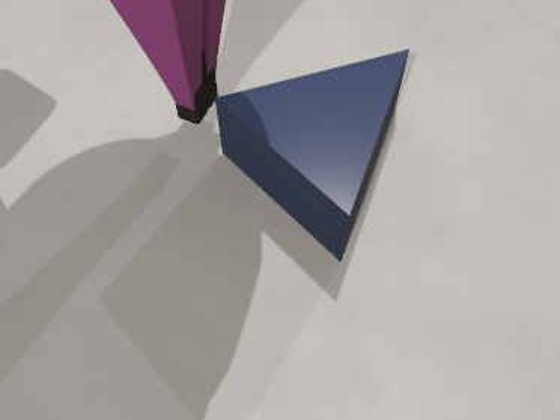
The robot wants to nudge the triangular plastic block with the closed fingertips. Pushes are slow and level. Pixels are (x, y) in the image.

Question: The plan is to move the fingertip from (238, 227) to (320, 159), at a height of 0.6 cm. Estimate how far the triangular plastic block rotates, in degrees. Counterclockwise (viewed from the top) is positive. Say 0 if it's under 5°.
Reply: 0
